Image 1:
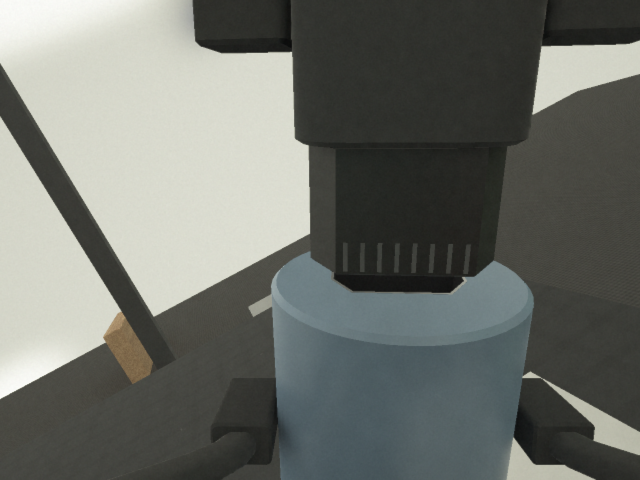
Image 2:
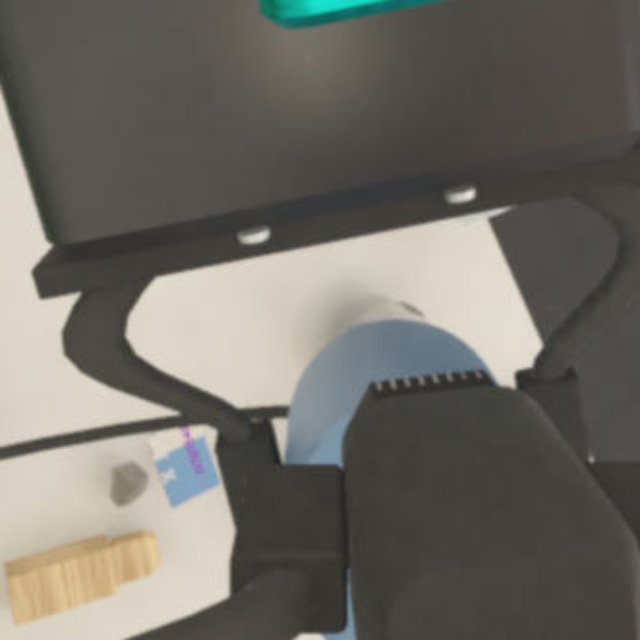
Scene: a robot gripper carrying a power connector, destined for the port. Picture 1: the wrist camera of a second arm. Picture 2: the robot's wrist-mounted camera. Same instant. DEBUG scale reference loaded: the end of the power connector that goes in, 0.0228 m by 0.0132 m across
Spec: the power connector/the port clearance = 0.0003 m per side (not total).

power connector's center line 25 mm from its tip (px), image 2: [459, 496]
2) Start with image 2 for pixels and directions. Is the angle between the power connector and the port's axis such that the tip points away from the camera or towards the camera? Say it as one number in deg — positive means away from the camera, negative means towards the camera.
0.0
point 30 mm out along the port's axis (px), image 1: [405, 106]
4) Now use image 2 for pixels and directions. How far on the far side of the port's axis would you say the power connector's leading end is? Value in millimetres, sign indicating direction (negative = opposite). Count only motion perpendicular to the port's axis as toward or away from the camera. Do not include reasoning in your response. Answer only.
-22.3
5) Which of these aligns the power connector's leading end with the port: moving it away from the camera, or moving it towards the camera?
away
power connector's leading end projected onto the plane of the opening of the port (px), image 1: [395, 339]
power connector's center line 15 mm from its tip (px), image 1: [405, 137]
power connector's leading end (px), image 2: [431, 420]
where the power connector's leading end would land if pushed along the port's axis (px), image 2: [421, 393]
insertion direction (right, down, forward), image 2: [-0.02, -0.10, 0.99]
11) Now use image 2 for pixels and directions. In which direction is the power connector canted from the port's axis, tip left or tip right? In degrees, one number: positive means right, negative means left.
0.0
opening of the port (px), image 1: [397, 277]
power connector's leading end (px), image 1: [399, 257]
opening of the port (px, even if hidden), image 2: [424, 536]
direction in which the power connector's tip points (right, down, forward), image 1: [0.01, 0.95, 0.33]
